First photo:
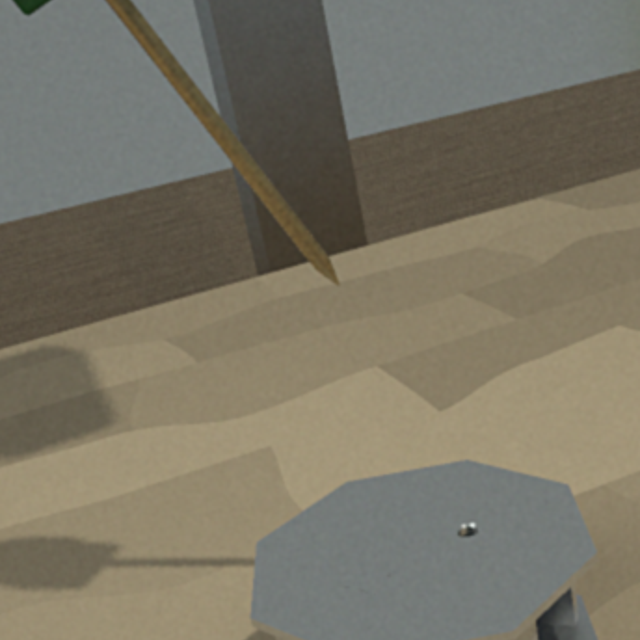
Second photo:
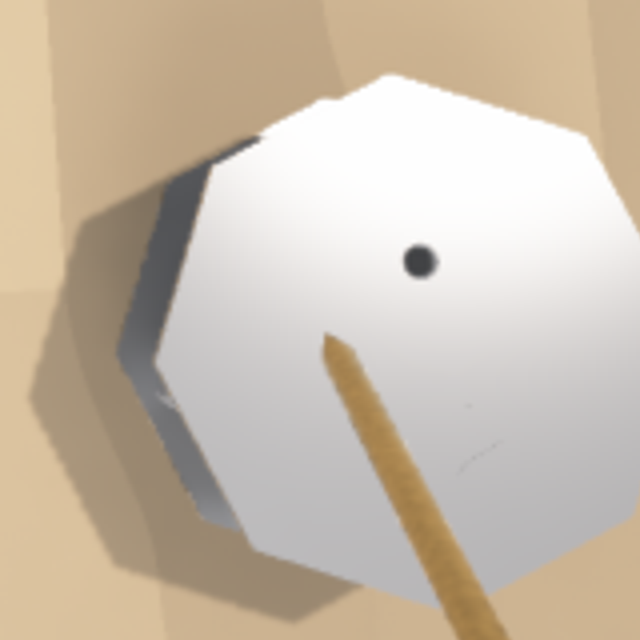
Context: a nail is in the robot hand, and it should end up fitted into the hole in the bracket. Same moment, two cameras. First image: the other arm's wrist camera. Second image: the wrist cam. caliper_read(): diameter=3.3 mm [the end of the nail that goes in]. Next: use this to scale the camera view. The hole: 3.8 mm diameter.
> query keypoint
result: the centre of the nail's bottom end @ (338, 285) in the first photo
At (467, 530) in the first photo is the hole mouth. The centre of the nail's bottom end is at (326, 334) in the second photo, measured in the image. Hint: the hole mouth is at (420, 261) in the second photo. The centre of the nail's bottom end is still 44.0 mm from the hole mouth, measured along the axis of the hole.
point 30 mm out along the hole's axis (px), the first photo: (443, 385)
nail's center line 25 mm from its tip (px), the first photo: (254, 176)
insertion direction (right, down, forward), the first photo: [0.13, 0.88, 0.46]
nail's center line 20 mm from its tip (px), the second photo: (380, 439)
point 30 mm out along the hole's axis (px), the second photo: (523, 256)
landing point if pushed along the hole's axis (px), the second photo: (217, 325)
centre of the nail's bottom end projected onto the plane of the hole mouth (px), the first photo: (380, 489)
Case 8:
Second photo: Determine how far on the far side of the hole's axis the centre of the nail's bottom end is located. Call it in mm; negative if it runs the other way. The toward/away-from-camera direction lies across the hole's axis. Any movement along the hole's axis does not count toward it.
-25.7
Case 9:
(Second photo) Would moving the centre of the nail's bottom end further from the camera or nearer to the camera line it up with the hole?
further
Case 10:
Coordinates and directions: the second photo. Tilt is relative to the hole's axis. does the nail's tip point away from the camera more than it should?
yes
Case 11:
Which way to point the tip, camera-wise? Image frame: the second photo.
Toward the camera.
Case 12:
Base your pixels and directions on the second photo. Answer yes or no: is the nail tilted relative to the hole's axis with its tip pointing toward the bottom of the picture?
no
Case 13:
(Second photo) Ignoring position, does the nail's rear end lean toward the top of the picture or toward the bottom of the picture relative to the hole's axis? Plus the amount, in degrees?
25 degrees down
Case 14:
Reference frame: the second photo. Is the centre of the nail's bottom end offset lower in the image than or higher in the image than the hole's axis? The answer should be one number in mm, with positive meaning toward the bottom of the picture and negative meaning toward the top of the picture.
8.0
